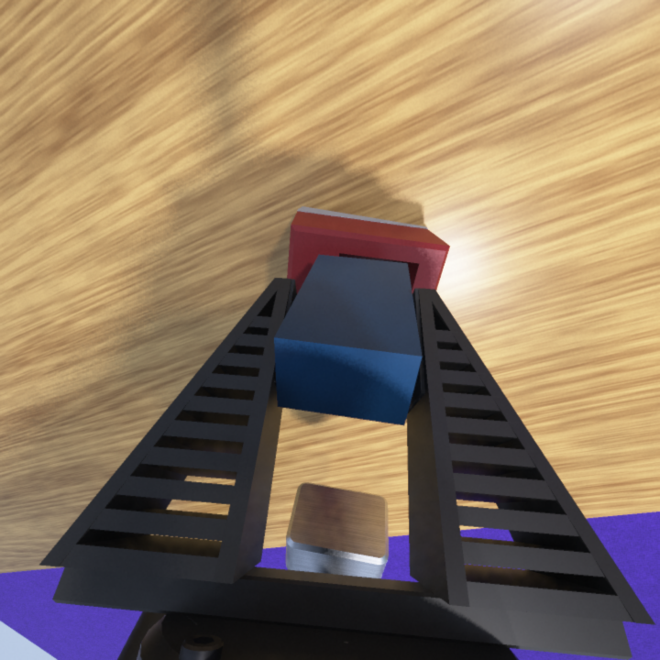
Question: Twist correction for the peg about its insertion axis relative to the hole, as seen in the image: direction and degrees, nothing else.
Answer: clockwise 4°

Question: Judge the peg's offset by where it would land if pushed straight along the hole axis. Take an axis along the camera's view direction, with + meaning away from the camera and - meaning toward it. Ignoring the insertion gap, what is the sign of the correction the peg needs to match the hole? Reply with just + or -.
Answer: +

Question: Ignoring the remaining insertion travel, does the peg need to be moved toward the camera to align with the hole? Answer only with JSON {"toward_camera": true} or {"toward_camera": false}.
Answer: {"toward_camera": false}

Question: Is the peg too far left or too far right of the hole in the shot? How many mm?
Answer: Left, 5.1 mm

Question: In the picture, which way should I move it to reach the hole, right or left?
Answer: right

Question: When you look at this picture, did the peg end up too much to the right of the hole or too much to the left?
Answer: left

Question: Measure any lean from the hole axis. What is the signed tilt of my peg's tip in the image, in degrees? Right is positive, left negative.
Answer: 10°
